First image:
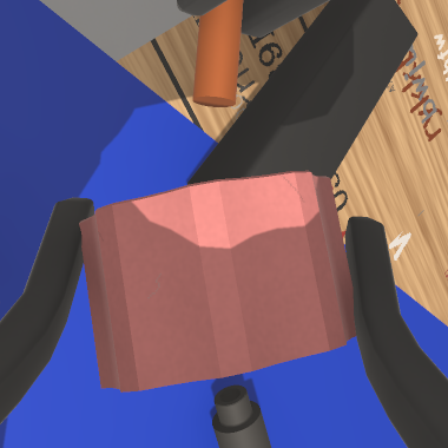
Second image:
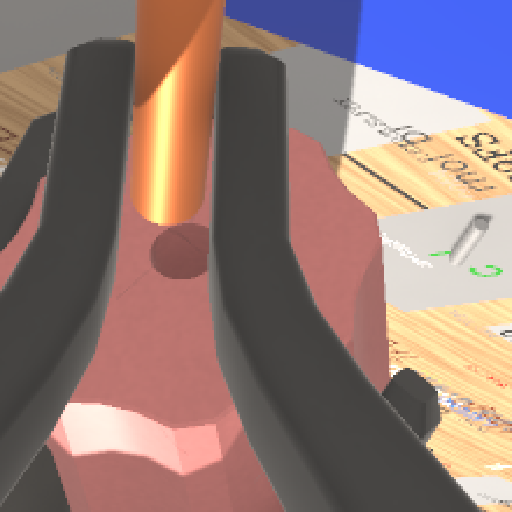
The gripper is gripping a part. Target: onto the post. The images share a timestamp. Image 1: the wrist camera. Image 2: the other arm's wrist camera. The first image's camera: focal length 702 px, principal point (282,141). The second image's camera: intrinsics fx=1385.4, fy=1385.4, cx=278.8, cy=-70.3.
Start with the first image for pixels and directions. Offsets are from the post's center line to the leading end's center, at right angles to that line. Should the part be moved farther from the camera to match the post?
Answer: No
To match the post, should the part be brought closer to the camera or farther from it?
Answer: Closer
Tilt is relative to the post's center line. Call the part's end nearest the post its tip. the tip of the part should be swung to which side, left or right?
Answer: right
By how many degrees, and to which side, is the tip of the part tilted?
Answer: 14° to the left
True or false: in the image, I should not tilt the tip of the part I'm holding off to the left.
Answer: True
